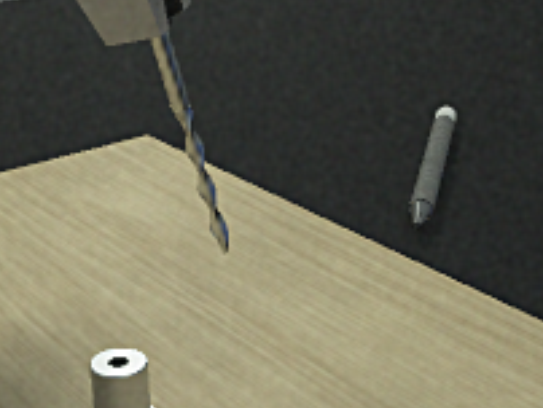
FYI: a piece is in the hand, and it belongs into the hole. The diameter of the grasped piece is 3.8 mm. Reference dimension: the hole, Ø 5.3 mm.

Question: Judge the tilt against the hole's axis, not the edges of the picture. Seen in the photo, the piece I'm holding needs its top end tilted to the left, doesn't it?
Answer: No
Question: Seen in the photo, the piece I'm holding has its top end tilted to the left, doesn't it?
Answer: Yes
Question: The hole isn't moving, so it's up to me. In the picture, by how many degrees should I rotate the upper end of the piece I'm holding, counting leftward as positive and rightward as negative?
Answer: -14°
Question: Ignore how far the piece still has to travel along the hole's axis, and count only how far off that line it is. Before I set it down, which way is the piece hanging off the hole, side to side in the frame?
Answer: Right
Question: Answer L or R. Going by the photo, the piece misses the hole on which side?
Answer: R
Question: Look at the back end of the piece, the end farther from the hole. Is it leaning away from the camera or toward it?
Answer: Toward it
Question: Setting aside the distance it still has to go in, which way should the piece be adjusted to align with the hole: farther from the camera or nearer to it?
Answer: Farther
